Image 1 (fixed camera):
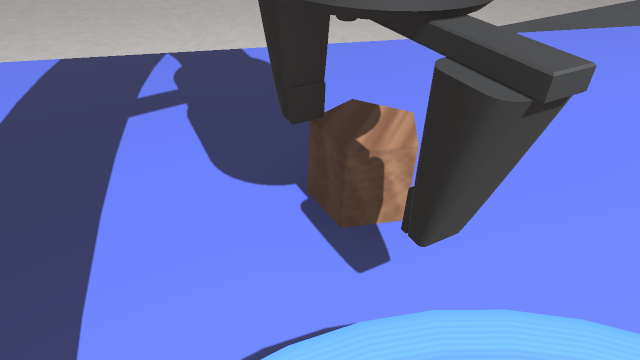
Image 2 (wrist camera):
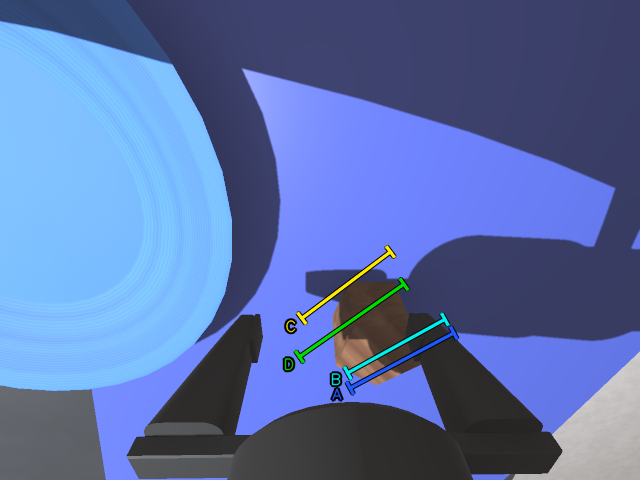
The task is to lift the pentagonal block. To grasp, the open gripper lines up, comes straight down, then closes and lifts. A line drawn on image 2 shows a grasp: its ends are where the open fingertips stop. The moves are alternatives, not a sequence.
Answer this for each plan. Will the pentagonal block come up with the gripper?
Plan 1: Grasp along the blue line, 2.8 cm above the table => Yes
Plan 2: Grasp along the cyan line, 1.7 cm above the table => Yes
